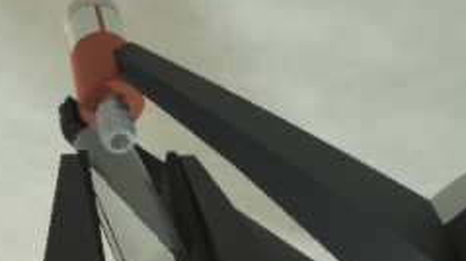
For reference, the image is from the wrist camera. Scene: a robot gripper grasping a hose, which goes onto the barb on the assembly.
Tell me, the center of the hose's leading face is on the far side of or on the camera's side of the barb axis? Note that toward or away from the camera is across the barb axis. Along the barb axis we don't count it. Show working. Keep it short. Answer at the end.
Leading end at (99, 145), barb at (119, 141)
Gap along the axis ≈ 17.0 mm
Pushed straight on, it lands at (89, 94)
Its miss has a component of 52.0 px towards the camera
Scale that way ≈ 3.86 px/mm
Offset = 52.0 / 3.86 = 13.5 mm
Answer: Camera's side
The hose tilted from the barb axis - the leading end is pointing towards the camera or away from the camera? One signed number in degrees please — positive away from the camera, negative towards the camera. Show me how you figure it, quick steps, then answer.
If it were straight, the hose would be seen about 38° from end-on
It's seen about 42° from end-on
Its tail end leans 42 - 38 = 4° away from the camera, so its leading end points towards the camera
Answer: -4
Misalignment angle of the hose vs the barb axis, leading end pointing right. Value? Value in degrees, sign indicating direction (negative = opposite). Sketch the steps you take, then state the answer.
Leading end at (99, 145)
20 mm back along its center line: (132, 217)
If it were straight, that would be at (112, 218)
The difference has a component of 20.5 px right
At about 5.97 px/mm, that's 20.5 / 5.97 = 3.4 mm
Its tail end leans asin(3.4 / 20) = 10° that way, so its leading end points left
Answer: -10
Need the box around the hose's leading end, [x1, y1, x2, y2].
[70, 121, 127, 168]
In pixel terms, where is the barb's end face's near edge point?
(117, 129)
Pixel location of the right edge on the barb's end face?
(134, 138)
